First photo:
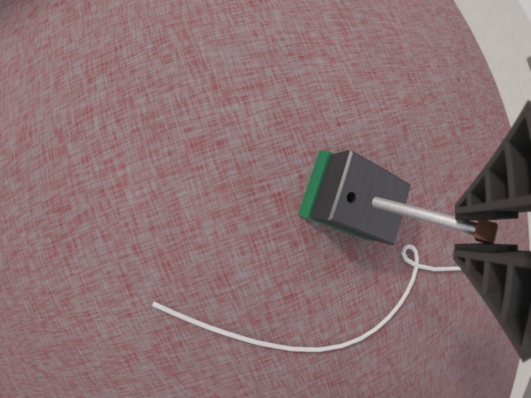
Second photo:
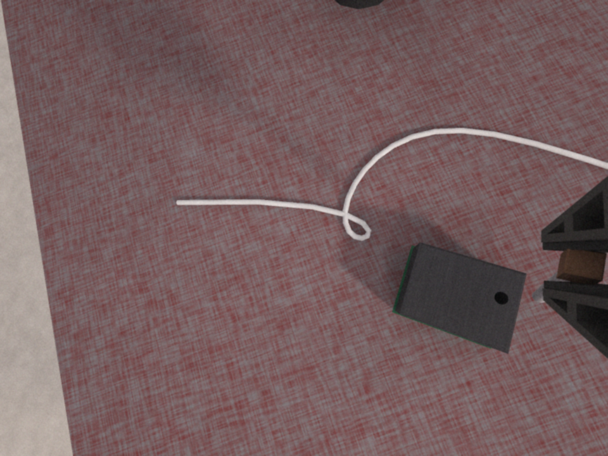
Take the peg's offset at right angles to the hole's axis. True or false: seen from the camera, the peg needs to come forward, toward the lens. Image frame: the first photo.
False
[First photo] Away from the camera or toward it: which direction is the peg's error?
Toward the camera.
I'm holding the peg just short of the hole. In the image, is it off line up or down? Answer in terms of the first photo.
down
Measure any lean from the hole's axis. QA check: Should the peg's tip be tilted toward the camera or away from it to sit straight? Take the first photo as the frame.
The tip should be tilted 18.2° away from the camera.
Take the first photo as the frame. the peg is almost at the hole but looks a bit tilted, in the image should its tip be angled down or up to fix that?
its tip should be angled down.
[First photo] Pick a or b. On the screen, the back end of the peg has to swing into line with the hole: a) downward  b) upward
b
